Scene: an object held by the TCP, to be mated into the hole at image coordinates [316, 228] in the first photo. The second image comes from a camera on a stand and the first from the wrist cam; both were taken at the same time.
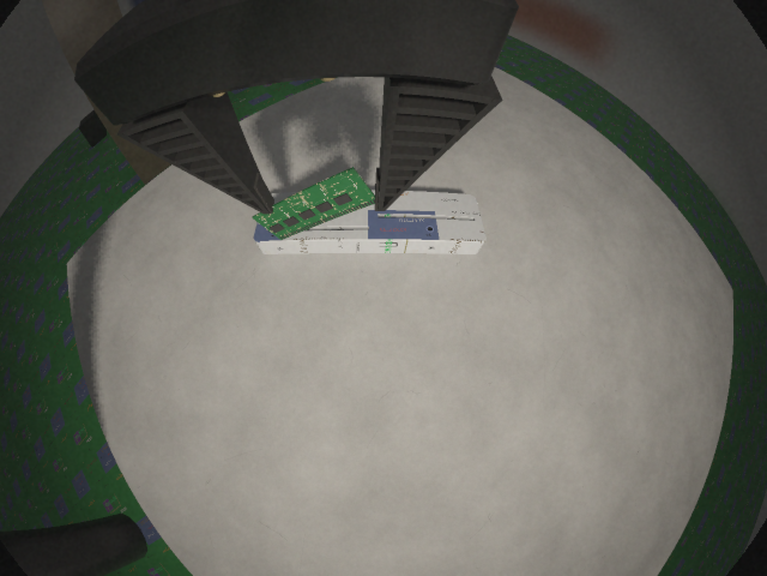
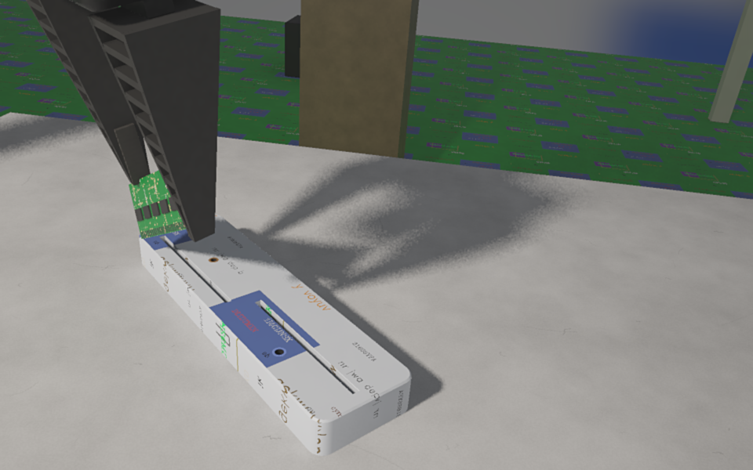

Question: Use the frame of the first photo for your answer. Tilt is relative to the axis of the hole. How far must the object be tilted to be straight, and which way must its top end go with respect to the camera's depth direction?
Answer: 11 degrees, top end toward the camera
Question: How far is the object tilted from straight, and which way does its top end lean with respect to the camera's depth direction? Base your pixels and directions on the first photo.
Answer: 11 degrees, top end away from the camera
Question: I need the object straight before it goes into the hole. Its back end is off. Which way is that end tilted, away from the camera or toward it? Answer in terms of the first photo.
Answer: Away from the camera.
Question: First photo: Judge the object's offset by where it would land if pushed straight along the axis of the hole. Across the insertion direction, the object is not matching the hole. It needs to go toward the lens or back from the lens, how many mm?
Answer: Back from the lens, 19.7 mm.
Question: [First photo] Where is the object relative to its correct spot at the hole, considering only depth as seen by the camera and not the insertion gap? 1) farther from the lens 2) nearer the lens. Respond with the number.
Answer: 2
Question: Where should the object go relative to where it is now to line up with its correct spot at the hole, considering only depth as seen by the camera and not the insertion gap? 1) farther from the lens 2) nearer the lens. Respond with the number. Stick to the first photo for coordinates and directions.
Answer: 1
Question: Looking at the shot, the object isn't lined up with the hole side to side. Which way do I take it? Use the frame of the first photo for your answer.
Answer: Left
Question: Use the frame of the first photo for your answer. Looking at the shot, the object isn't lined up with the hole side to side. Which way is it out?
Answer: Right
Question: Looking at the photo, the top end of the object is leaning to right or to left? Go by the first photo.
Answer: left
